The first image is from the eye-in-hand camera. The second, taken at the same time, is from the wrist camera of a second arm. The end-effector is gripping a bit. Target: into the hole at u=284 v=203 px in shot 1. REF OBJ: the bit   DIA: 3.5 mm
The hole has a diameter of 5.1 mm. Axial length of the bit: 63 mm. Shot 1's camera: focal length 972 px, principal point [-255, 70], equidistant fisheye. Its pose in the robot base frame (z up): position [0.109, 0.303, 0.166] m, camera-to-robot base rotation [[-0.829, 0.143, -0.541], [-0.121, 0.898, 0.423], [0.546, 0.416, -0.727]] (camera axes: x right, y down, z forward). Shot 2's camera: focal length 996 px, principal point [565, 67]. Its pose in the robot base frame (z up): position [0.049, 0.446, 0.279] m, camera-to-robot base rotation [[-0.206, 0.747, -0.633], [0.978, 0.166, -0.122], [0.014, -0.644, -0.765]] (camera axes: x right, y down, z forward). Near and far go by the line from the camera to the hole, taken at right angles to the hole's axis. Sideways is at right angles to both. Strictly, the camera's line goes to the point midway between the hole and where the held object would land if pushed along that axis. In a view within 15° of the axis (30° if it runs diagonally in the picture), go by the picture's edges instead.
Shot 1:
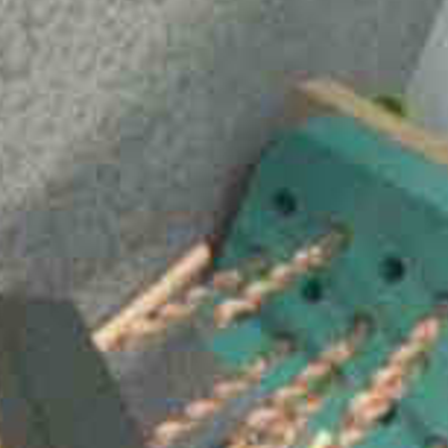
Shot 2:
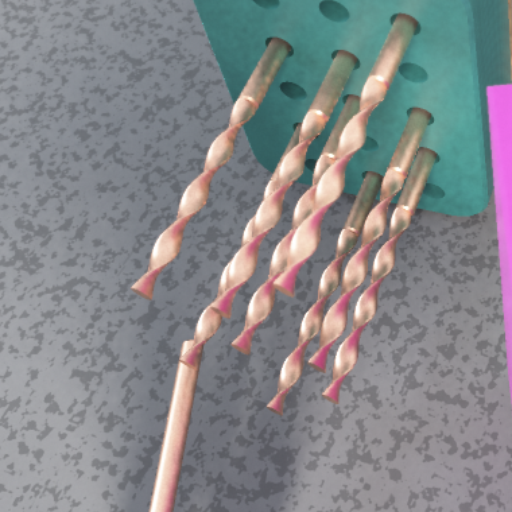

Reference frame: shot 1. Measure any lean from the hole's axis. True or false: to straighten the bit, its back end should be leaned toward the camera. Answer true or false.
true

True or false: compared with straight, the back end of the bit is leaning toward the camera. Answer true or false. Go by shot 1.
false

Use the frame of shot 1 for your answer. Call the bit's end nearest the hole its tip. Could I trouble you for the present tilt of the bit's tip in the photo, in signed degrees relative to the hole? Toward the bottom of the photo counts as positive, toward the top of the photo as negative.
-10°

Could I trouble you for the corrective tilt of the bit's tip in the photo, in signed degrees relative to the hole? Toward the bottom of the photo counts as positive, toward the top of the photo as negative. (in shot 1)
+10°

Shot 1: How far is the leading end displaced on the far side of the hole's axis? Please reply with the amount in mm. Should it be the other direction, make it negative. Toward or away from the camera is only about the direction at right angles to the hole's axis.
-6.0

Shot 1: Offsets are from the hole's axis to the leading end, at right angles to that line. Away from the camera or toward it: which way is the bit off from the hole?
toward
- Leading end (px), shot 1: [199, 251]
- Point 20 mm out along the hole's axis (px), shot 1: [234, 231]
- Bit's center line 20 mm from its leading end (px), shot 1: [112, 325]
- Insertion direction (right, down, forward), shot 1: [0.83, -0.12, 0.55]
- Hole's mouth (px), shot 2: [316, 166]
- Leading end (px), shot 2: [193, 343]
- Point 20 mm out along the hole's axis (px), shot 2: [275, 254]
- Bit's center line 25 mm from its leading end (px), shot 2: [163, 496]
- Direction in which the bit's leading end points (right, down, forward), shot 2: [-0.06, -0.76, 0.65]
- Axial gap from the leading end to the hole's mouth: 40.6 mm
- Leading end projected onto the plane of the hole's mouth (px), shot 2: [290, 151]
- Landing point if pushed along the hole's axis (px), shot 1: [309, 189]

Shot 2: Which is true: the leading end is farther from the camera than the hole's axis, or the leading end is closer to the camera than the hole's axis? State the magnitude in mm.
Closer, 1.2 mm
